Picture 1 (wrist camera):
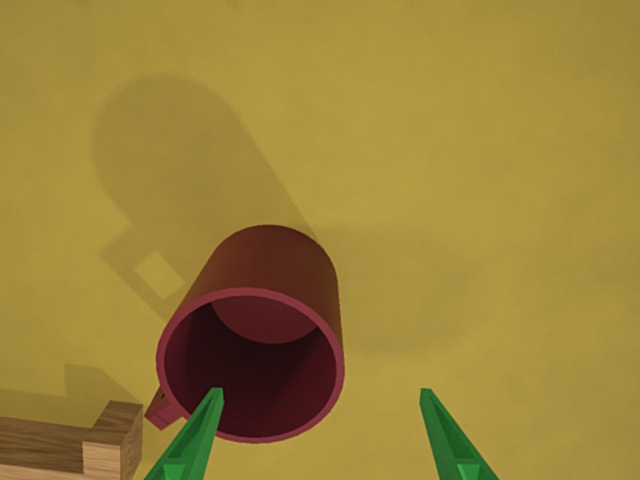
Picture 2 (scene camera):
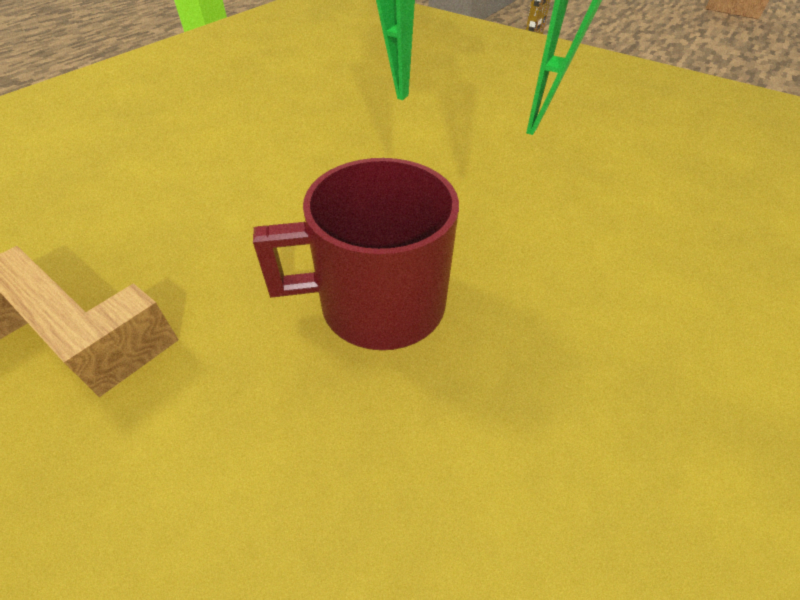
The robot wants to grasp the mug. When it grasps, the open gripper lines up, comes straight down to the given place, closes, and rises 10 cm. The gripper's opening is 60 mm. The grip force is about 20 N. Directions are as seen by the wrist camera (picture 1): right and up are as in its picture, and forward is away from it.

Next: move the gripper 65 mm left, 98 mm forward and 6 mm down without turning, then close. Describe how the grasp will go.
It's held firmly, and lifts cleanly.
